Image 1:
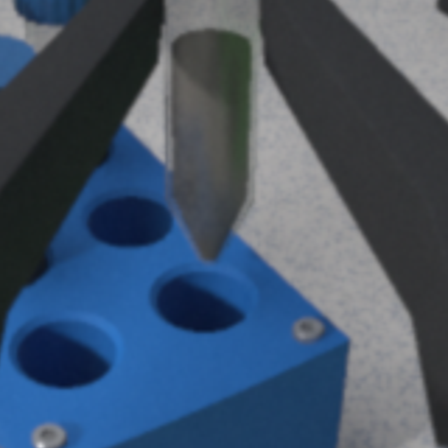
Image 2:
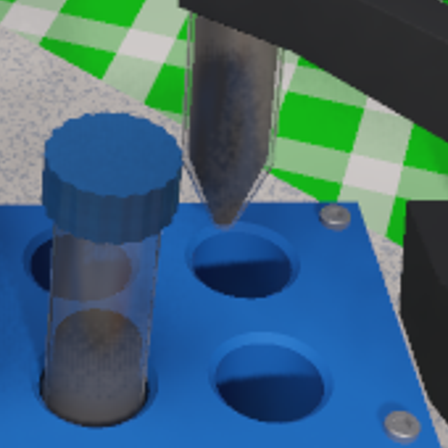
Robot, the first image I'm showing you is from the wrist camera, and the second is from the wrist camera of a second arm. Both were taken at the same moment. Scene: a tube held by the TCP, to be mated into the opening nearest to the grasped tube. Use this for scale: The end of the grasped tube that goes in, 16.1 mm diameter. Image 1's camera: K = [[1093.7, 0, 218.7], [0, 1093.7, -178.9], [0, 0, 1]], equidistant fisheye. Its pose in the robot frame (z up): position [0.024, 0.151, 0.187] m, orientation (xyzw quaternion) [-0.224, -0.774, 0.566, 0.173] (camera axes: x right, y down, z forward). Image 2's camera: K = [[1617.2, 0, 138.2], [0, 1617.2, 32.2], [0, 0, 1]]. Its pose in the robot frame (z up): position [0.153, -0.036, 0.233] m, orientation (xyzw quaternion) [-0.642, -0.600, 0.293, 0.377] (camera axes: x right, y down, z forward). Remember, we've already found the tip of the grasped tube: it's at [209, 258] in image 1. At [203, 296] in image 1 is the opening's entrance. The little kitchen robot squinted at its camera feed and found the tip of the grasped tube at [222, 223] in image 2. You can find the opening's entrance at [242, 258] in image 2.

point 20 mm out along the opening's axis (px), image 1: [204, 213]
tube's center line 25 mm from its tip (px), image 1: [210, 147]
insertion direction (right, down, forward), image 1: [-0.01, 0.95, 0.30]
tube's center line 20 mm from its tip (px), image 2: [229, 130]
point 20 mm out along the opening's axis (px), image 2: [255, 169]
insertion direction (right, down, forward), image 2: [-0.08, 0.84, 0.54]
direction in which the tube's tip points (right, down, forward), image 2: [-0.03, 0.85, 0.53]
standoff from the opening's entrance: 5.3 mm
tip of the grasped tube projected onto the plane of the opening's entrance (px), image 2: [219, 246]
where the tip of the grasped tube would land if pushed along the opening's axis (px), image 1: [209, 279]
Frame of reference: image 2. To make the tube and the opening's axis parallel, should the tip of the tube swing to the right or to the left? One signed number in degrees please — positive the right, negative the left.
-3
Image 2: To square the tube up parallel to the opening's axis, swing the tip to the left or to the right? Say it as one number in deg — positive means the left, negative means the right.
3
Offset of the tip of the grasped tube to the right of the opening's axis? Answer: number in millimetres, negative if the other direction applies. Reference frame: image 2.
-4.3
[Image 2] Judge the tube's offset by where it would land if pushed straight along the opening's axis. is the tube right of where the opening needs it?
no
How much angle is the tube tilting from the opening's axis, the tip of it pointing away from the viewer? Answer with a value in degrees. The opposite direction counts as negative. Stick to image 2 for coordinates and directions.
-1
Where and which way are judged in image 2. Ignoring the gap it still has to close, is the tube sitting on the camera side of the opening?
No
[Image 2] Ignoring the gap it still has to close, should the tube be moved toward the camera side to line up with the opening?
Yes
